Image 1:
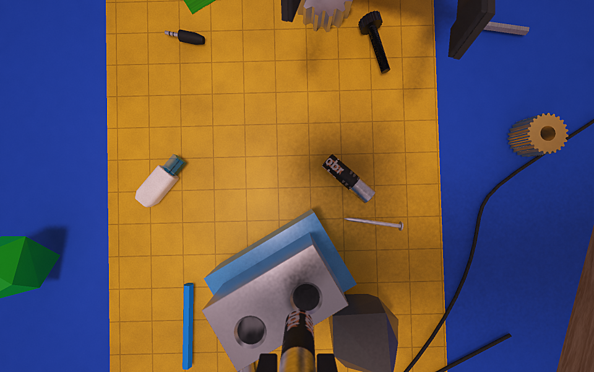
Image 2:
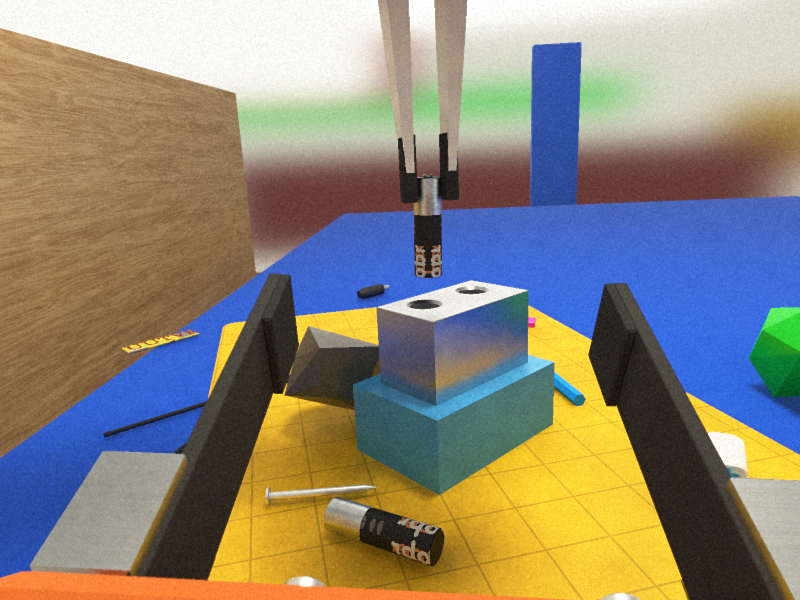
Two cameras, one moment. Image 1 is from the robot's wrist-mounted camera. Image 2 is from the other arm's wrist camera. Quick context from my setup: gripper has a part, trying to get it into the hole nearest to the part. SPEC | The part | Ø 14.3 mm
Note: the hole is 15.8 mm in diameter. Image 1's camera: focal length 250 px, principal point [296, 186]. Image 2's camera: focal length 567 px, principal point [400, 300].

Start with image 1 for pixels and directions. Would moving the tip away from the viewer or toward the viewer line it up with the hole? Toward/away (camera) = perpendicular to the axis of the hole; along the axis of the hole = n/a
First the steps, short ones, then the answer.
Image 1: tip at [299, 323], hole at [306, 298]
Image 2: tip at [428, 275], hole at [424, 304]
Let g be the gap along the axis, d the offset away from image 1's camera, and s the offset to the right in image 1
s ≈ -4.5 mm
In image 1 it looks 11.3 mm out along the axis: 0.39 g + 0.92 d + 0.03 s = 11.3
In image 2 it looks 15.0 mm out along the axis: 0.96 g + 0.25 d - 0.08 s = 15.0
Solving: g = 13.5 mm, d = 6.7 mm
Final answer: toward

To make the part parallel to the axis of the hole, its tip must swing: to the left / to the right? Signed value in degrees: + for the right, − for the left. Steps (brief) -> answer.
Tip at [299, 323]
30 mm back along its center line: [297, 362]
If it were straight, that would be at [299, 362]
The difference has a component of 1.9 px to the left
At about 2.49 px/mm, that's 1.9 / 2.49 = 0.8 mm
Its tail end leans asin(0.8 / 30) = 2° that way, so its tip points to the right
Final answer: -2
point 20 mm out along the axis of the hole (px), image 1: [307, 315]
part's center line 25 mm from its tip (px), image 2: [427, 227]
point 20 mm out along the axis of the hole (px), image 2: [423, 266]
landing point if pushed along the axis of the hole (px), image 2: [429, 300]
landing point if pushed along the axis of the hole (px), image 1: [299, 310]
